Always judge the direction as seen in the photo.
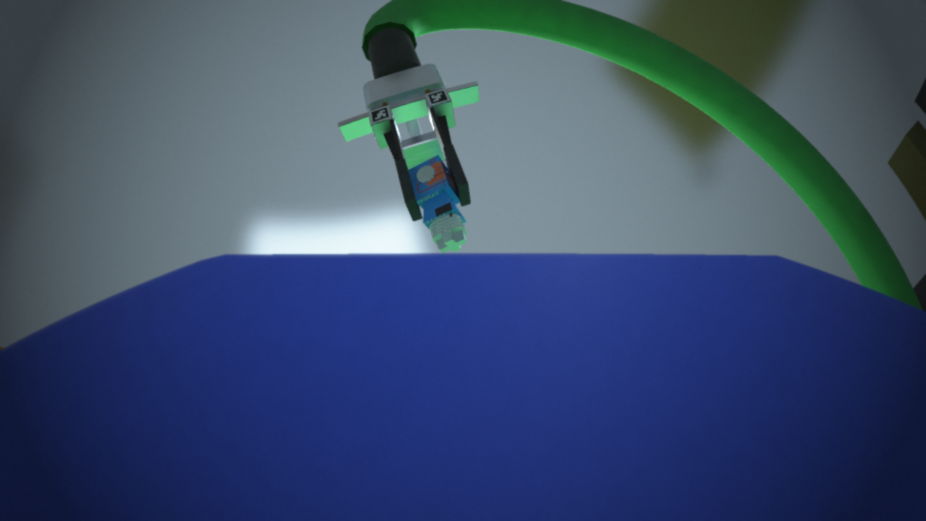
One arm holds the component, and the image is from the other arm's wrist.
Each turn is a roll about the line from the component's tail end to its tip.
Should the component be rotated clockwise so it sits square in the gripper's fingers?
yes
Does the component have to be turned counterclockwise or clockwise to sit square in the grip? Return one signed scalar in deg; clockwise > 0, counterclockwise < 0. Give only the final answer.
14
